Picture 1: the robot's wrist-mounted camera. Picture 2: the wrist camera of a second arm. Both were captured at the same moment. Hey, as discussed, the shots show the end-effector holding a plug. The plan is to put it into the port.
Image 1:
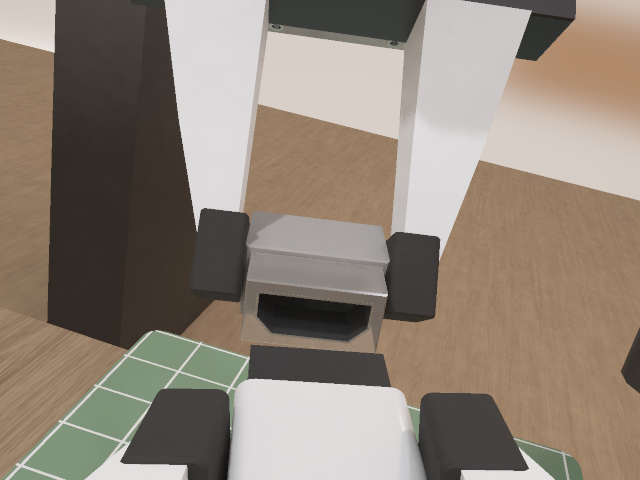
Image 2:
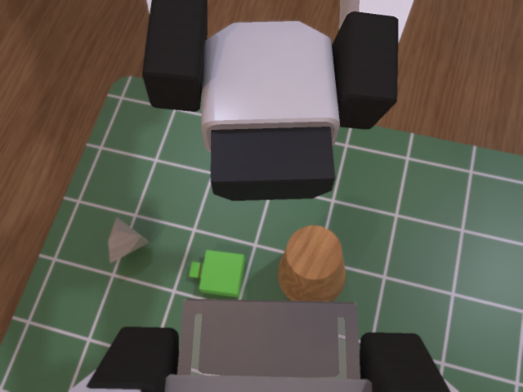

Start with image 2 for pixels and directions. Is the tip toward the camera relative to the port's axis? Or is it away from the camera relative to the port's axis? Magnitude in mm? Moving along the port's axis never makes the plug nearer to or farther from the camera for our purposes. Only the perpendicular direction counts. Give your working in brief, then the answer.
Image 2: tip at (272, 191), port at (269, 308)
Image 1: tip at (314, 369), port at (312, 318)
Let g be the gap along the axis, d the offset away from image 2's camera, and s the offset to the right in image 2
s ≈ 0.1 mm
In image 2 it looks 22.5 mm out along the axis: 0.98 g - 0.19 d = 22.5
In image 1 it looks 9.1 mm out along the axis: 0.54 g + 0.84 d - 0.11 s = 9.1
Solving: g = 22.3 mm, d = -3.5 mm
So: toward, 3.5 mm
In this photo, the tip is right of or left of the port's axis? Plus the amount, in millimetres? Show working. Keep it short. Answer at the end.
Tip at (272, 191), port at (269, 308)
Gap along the axis ≈ 22.2 mm
Pushed straight in, it lands at (270, 304)
Its miss has a component of 0.8 px right
Scale that way ≈ 5.49 px/mm
Offset = 0.8 / 5.49 = 0.1 mm
So: right, 0.1 mm
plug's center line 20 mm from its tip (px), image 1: (321, 452)
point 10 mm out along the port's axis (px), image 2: (270, 256)
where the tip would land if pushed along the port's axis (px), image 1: (314, 304)
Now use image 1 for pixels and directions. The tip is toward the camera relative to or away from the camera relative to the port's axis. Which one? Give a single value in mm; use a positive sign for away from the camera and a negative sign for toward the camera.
-3.5
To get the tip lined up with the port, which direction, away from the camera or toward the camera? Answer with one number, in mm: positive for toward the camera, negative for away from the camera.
-3.5
